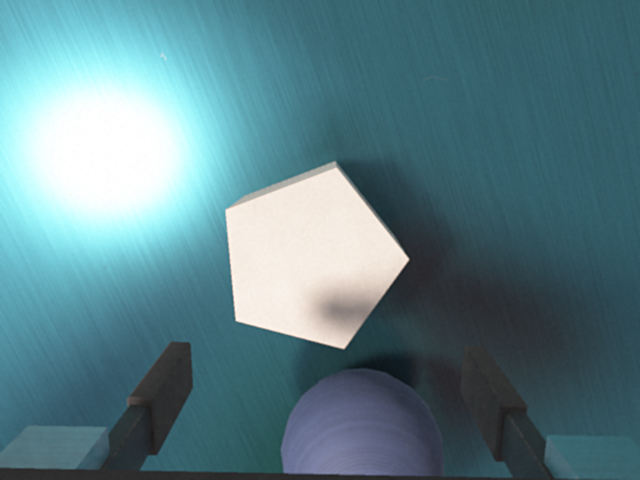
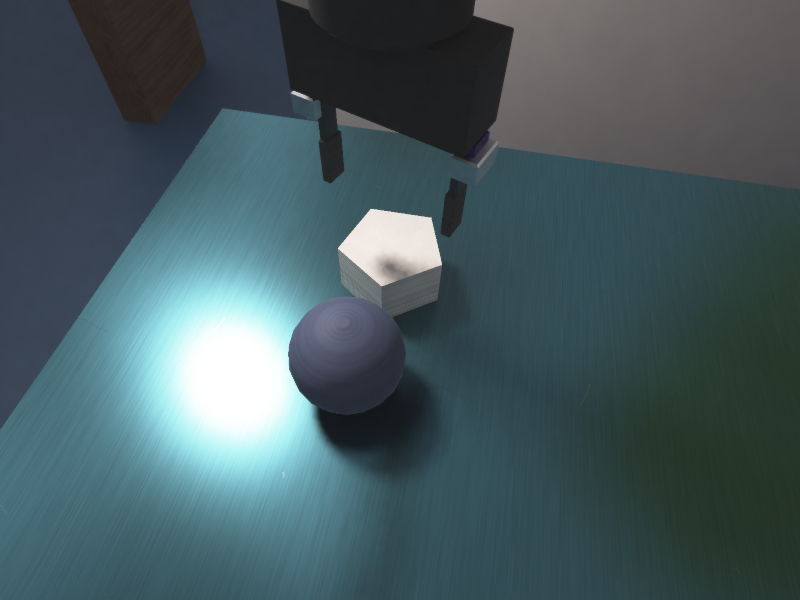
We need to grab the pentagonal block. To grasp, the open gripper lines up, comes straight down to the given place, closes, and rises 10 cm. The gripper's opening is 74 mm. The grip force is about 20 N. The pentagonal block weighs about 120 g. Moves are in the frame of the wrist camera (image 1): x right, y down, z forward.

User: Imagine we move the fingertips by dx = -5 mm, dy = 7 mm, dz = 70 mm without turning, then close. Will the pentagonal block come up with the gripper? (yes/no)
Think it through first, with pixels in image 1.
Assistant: Open fingertips: [225, 338] and [399, 340]
Their height above the table: 27 mm
Way in: clear.
The fingers overlap it by 13 mm from their tips.
They meet a corner or a slope.
That's too steep for friction to hold.
Answer: no

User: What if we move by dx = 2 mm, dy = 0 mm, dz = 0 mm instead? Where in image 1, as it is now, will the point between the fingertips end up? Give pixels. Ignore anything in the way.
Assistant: [334, 367]

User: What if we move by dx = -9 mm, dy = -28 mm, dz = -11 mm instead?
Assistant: [292, 269]
